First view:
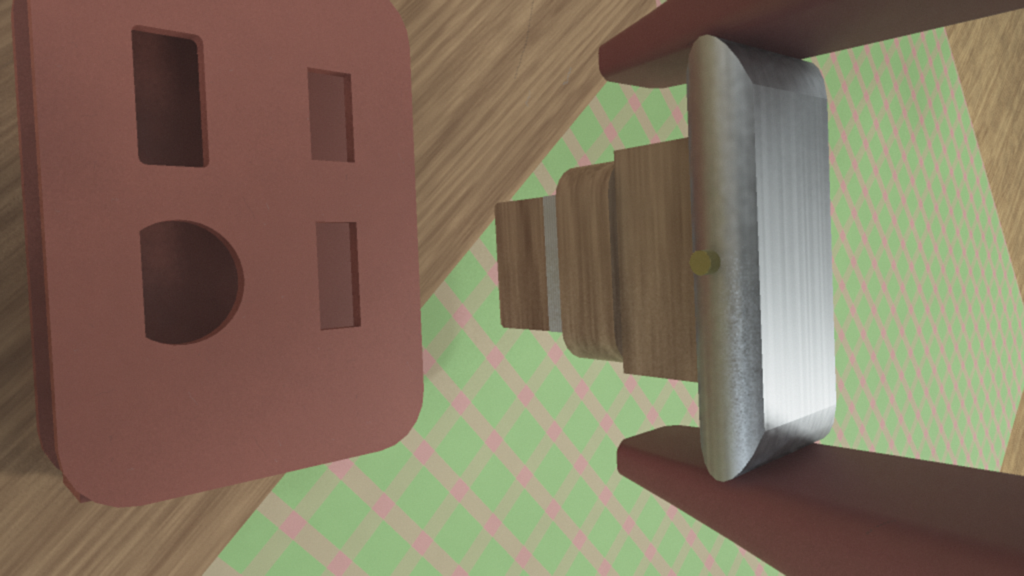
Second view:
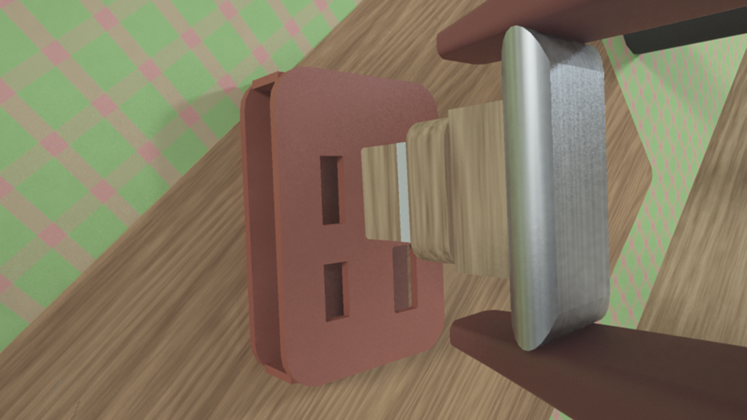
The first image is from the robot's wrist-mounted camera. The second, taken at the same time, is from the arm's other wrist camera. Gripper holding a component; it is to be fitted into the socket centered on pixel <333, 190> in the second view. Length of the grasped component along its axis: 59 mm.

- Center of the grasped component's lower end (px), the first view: [515, 264]
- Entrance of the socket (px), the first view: [338, 275]
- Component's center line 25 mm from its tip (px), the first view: [611, 261]
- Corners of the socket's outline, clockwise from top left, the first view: [315, 221], [356, 221], [361, 326], [320, 330]
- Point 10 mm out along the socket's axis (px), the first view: [360, 274]
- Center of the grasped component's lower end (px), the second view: [376, 192]
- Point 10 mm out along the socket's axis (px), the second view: [350, 189]
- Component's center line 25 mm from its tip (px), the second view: [446, 190]
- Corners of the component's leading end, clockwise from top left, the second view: [361, 150], [387, 150], [391, 232], [365, 236]
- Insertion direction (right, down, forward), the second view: [-0.65, -0.01, 0.76]
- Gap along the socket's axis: 42.4 mm
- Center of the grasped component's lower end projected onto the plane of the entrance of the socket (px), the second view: [293, 195]
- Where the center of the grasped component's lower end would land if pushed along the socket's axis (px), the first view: [401, 267]
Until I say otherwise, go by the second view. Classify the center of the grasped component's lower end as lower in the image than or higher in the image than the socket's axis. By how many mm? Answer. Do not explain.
1.2 mm lower
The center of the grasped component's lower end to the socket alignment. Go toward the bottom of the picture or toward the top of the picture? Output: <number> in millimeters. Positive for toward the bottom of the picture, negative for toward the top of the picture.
-1.2
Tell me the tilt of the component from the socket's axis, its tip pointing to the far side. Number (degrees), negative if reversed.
0
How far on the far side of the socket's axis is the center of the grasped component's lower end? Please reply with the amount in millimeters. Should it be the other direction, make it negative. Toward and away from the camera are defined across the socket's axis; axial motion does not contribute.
-16.6
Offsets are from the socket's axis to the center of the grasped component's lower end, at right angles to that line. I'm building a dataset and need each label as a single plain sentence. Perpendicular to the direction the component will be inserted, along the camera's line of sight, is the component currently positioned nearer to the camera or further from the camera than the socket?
It is positioned nearer to the camera.
